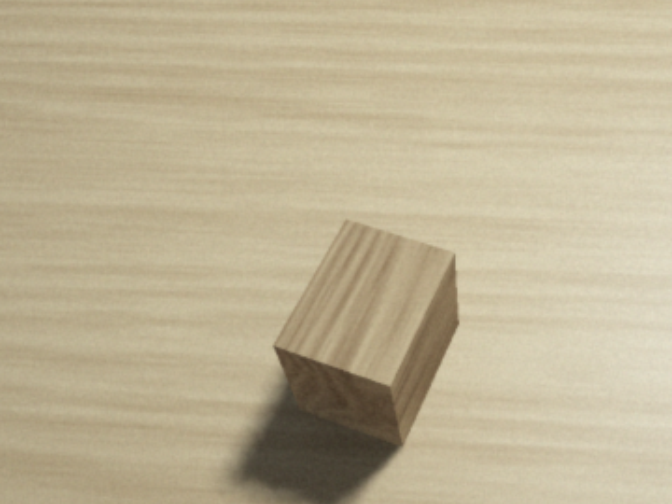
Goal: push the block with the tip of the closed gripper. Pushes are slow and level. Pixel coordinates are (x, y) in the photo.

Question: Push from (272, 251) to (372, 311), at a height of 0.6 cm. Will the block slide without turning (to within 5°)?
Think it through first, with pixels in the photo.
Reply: In the photo, it goes mostly right.
The center of mass is at (374, 333). Projected to the push's height, it's at (378, 352).
The push's line passes above the center of mass.
Pushing right, above the center of mass, turns it clockwise.
Answer: No
